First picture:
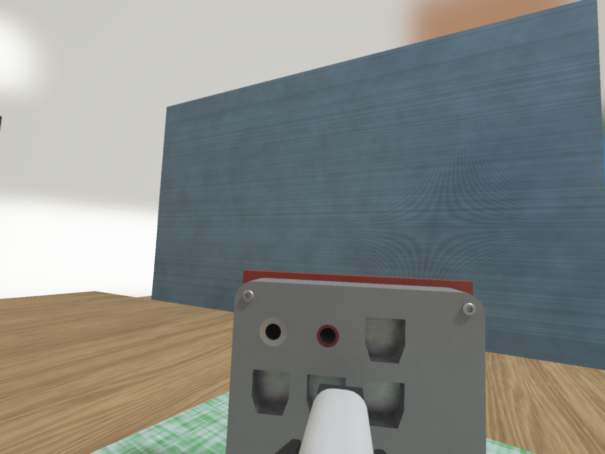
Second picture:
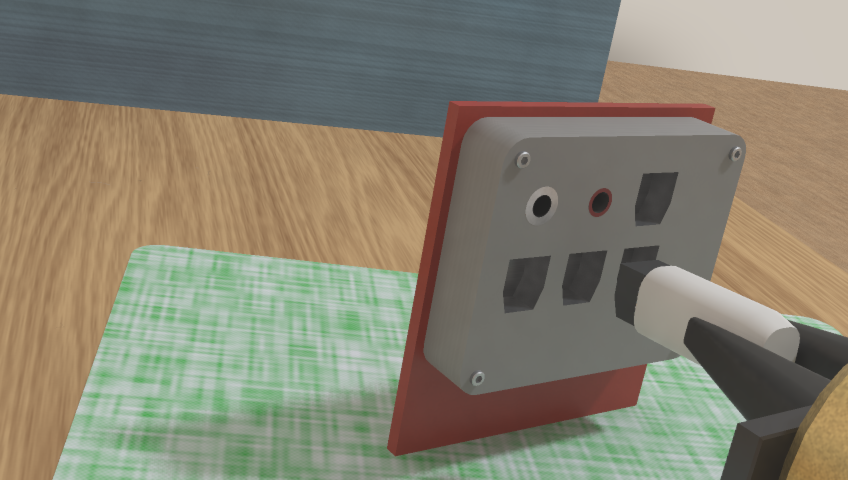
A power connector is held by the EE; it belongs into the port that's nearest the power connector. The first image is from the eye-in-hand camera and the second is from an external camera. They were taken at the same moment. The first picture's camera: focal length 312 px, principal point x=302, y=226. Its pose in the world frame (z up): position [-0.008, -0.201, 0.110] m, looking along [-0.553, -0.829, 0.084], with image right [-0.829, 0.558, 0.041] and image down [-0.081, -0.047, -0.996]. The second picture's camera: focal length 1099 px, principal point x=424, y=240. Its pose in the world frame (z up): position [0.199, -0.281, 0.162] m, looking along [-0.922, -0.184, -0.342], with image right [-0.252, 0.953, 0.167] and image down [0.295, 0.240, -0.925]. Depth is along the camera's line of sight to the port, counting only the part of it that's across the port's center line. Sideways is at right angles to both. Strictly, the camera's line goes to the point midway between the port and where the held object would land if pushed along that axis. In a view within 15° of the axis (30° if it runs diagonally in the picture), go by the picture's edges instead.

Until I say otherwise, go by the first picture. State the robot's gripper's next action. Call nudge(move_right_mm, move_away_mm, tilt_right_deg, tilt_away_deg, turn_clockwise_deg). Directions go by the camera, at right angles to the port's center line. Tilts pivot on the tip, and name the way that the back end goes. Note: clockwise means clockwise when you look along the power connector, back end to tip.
nudge(-5.1, 2.9, 1, 4, 0)

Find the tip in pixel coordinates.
x=340, y=410

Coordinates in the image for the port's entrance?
x=325, y=398

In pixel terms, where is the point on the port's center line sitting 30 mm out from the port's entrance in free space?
x=319, y=449

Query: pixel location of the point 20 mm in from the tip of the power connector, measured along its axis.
x=338, y=443

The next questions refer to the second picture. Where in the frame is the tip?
x=633, y=288

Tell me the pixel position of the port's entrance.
x=582, y=278

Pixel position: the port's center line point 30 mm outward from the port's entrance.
x=661, y=326

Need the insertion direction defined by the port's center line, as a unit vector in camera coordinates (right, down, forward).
[-0.55, -0.37, 0.75]

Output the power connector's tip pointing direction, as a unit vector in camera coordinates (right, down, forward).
[-0.54, -0.30, 0.78]

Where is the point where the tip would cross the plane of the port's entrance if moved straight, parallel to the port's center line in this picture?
x=598, y=267

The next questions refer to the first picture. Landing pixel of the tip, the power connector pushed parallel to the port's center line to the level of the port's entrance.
x=340, y=391

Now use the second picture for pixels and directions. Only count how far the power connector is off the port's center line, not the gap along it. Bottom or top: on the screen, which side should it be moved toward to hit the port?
bottom

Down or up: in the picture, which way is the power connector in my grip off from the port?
up

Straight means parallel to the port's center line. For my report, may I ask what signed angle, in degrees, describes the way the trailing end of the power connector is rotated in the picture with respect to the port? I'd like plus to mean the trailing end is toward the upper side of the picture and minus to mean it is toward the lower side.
+3.4°
